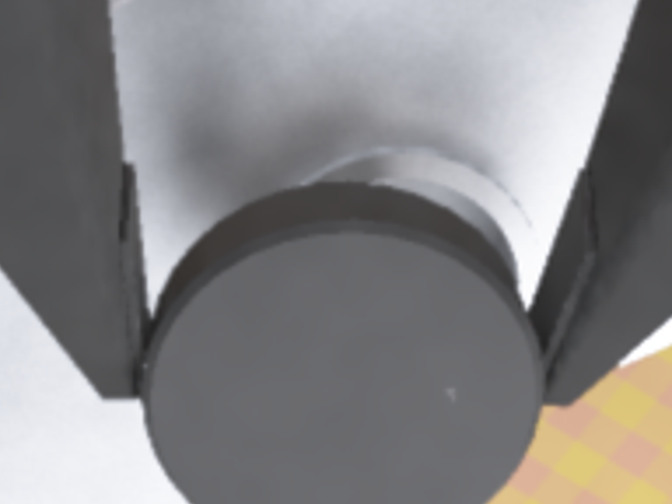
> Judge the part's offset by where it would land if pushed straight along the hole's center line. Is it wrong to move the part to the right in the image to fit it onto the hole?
No
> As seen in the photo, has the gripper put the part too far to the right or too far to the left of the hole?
It has put it too far to the left.
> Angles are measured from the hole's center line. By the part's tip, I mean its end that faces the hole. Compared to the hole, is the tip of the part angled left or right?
Left.
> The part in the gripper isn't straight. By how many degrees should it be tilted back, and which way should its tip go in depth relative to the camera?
8°, tip away from the camera
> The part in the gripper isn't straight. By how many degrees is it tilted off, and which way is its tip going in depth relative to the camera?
8°, tip toward the camera
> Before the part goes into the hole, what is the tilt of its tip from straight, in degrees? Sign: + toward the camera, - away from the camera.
+8°
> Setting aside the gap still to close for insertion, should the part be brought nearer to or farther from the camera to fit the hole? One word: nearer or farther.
farther
